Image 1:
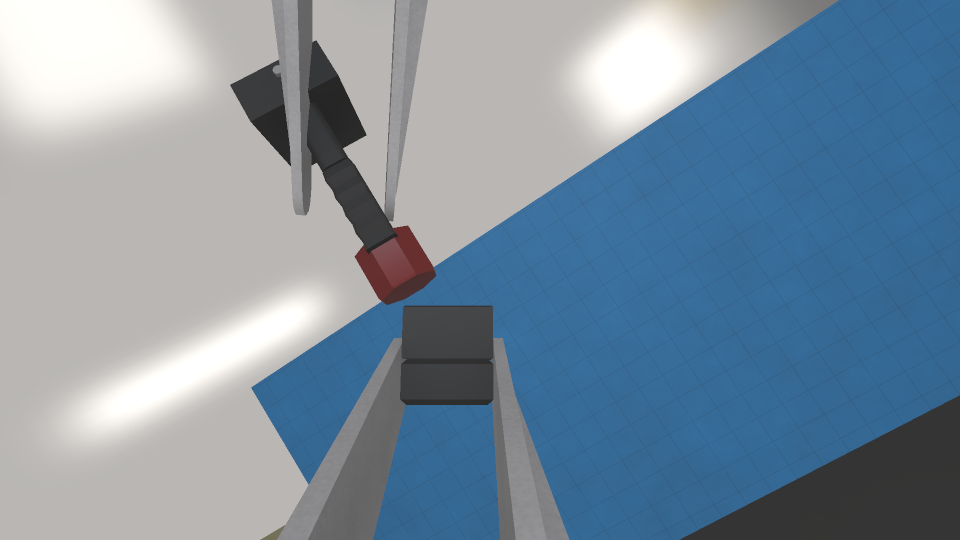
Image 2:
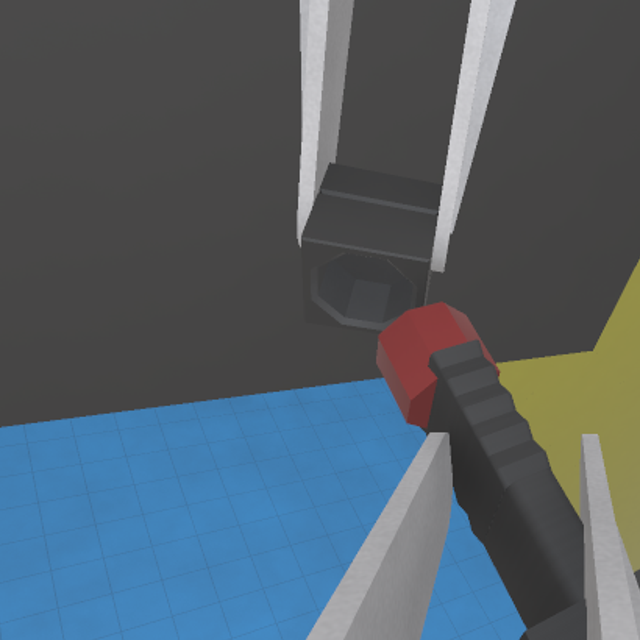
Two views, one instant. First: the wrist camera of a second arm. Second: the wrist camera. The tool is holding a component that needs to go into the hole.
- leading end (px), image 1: (410, 288)
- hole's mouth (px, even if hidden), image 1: (450, 310)
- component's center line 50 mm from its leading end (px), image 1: (328, 150)
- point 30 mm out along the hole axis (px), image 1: (451, 206)
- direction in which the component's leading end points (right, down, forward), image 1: [0.52, 0.82, -0.21]
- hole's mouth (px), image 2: (363, 293)
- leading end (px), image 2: (419, 334)
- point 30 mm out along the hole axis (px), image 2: (327, 426)
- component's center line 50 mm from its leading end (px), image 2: (551, 574)
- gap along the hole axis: 6.6 mm
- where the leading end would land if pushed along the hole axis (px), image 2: (424, 309)
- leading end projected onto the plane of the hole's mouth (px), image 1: (409, 311)
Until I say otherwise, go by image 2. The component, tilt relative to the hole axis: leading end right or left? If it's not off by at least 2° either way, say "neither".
left
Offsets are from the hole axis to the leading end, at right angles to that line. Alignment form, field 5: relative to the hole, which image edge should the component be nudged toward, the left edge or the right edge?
Left edge
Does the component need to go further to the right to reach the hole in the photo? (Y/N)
N
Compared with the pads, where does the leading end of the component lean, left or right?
left
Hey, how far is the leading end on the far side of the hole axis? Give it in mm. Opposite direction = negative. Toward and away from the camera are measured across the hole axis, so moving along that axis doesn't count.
0.5
